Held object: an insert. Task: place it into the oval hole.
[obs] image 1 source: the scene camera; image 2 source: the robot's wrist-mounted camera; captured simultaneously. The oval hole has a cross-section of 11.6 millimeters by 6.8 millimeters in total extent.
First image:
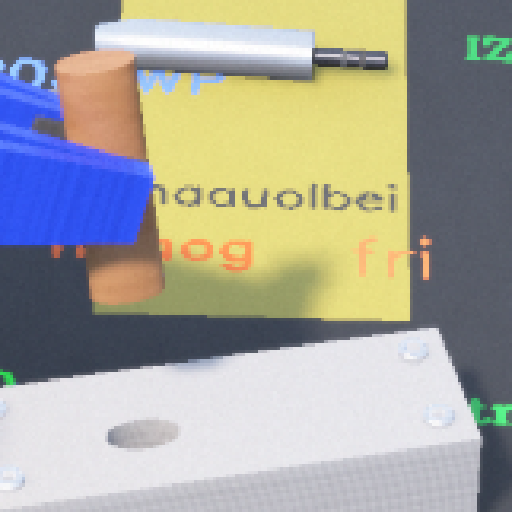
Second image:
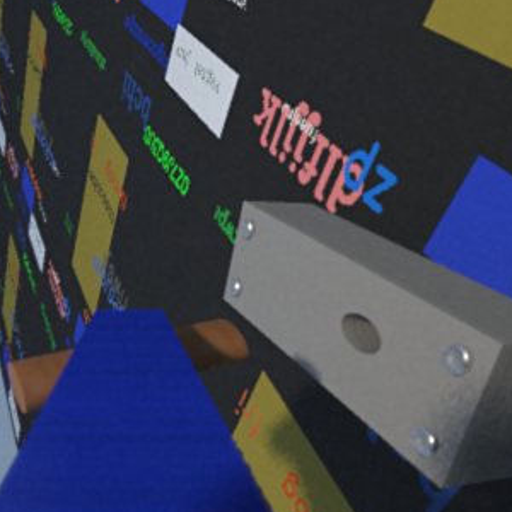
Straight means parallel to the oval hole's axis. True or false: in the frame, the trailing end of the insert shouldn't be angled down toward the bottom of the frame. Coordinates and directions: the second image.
True
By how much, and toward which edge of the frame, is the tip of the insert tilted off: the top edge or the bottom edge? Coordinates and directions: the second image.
9° toward the top edge
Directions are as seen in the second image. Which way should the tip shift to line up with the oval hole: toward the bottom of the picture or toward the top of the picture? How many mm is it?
0.1 mm up
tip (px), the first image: (128, 291)
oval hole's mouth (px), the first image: (143, 434)
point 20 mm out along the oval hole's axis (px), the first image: (138, 335)
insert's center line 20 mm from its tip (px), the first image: (111, 172)
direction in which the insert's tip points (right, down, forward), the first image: [0.02, 0.75, 0.66]
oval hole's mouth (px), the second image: (360, 333)
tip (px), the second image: (230, 339)
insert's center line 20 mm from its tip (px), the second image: (123, 363)
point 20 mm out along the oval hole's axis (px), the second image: (271, 337)
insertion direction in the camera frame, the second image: [0.94, -0.03, 0.35]
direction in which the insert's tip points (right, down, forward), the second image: [0.92, -0.18, 0.34]
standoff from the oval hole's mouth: 29.2 mm
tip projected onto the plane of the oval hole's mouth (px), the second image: (365, 333)
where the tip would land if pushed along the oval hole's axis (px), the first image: (135, 437)
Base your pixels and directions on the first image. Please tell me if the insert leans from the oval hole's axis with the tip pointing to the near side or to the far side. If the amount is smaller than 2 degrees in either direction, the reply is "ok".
near side
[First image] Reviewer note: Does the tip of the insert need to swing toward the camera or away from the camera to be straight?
The tip needs to swing 7° away from the camera.
